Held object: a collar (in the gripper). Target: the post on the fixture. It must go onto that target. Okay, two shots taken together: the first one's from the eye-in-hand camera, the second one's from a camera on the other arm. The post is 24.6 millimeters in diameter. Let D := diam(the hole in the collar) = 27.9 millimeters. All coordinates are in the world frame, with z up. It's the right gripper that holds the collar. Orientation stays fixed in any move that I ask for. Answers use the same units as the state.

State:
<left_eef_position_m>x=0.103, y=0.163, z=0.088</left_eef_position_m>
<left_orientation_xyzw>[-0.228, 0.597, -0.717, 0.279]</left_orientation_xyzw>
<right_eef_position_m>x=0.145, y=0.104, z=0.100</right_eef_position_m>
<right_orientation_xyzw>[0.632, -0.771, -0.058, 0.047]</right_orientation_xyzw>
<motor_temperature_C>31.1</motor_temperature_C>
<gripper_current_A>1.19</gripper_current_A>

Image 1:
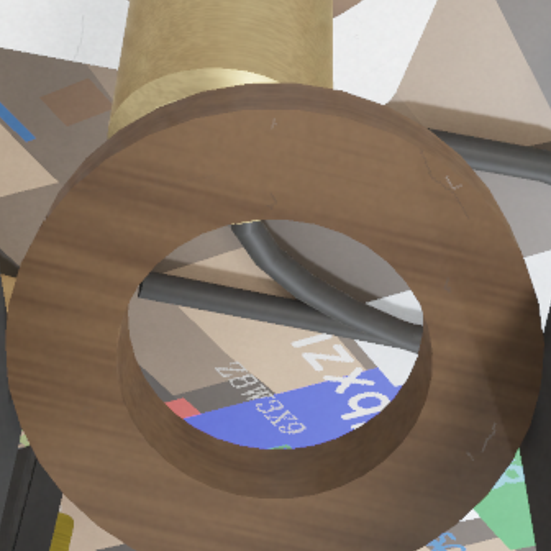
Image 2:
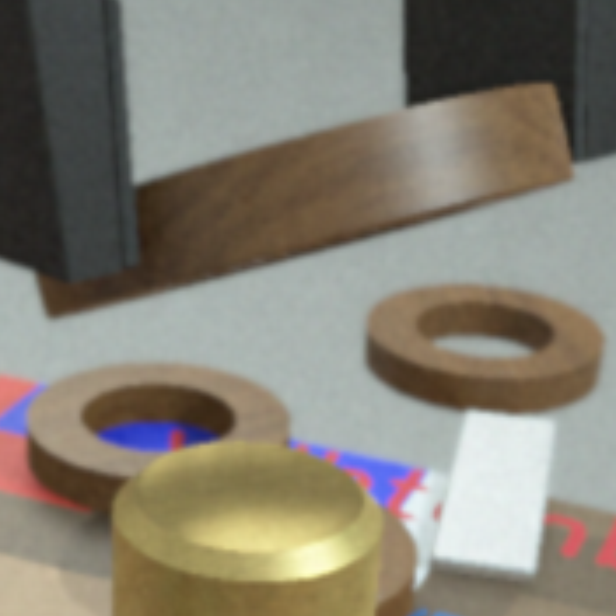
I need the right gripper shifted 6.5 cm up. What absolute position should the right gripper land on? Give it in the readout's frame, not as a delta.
x=0.145, y=0.104, z=0.165
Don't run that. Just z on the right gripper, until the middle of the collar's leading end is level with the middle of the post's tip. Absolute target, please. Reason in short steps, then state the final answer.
Now at x=0.145, y=0.104, z=0.100
Move by x=0.000, y=0.000, z=-0.021
x: 0.145 + 0.000 = 0.145
y: 0.104 + 0.000 = 0.104
z: 0.100 - 0.021 = 0.079
Final answer: x=0.145, y=0.104, z=0.079
